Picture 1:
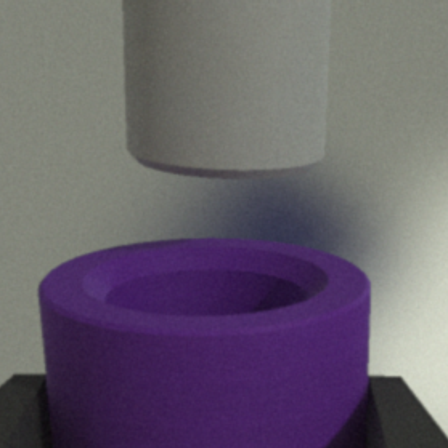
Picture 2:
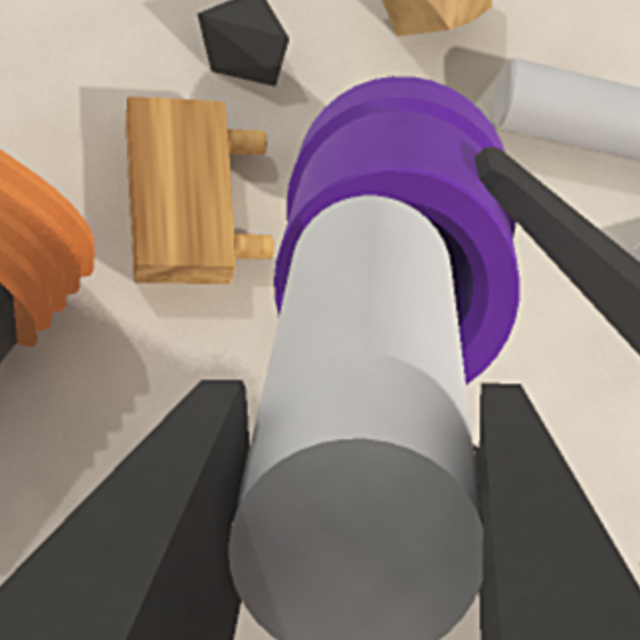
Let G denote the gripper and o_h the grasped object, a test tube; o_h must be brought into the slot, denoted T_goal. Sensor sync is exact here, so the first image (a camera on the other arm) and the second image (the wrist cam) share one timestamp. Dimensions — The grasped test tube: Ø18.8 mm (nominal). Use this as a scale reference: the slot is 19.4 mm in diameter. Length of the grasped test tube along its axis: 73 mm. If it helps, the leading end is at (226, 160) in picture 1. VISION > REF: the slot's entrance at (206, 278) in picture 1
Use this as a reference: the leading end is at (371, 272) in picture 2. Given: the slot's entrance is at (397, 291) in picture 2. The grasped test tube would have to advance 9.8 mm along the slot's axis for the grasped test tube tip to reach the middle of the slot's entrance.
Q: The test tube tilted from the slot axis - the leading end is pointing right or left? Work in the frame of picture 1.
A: Left
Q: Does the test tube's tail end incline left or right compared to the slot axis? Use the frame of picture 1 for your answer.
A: Right
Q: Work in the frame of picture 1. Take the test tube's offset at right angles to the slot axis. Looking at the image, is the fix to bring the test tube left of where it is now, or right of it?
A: The fix is to bring it left.
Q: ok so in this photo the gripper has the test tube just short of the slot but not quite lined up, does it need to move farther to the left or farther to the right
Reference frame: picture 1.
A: farther to the left
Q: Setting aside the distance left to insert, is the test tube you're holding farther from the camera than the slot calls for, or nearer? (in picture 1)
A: Farther
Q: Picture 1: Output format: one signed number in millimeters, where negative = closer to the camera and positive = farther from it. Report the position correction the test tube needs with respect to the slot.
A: -6
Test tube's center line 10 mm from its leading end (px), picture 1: (226, 50)
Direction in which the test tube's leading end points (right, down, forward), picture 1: [-0.05, 0.90, 0.44]
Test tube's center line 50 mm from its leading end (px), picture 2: (364, 436)
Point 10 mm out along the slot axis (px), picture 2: (396, 318)
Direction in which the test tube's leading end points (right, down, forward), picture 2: [-0.08, -0.44, 0.89]
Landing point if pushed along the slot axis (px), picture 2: (374, 248)
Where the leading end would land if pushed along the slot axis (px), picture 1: (228, 261)
